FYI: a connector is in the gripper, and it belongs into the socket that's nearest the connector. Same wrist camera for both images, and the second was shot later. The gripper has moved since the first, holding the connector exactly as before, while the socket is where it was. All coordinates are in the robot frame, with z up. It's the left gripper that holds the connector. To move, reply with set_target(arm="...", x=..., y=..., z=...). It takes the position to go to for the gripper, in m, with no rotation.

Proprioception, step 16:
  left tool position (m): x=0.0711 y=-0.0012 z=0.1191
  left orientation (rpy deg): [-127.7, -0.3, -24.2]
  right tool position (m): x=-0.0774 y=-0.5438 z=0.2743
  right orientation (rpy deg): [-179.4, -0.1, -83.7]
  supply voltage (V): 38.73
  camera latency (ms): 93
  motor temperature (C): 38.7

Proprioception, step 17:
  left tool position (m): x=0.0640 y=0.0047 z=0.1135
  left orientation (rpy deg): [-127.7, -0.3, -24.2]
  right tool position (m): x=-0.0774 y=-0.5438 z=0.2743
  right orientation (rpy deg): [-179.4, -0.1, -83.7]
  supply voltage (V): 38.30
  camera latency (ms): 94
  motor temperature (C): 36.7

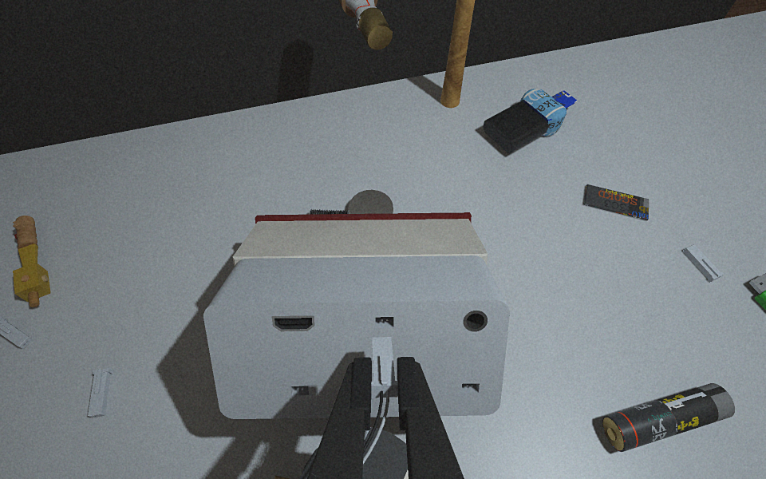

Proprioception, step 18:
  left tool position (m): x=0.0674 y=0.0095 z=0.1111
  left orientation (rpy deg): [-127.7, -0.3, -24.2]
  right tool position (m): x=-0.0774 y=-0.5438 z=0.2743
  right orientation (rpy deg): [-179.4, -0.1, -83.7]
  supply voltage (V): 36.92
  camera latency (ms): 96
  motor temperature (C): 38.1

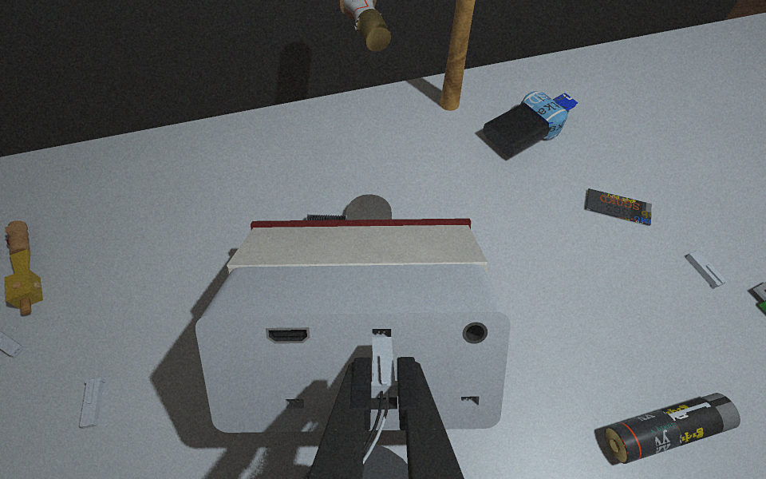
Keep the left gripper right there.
set_target(arm="left", x=0.0674, y=0.0095, z=0.1111)
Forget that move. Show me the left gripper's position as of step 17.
x=0.0640 y=0.0047 z=0.1135
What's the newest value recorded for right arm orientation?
[-179.4, -0.1, -83.7]
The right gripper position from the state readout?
x=-0.0774 y=-0.5438 z=0.2743
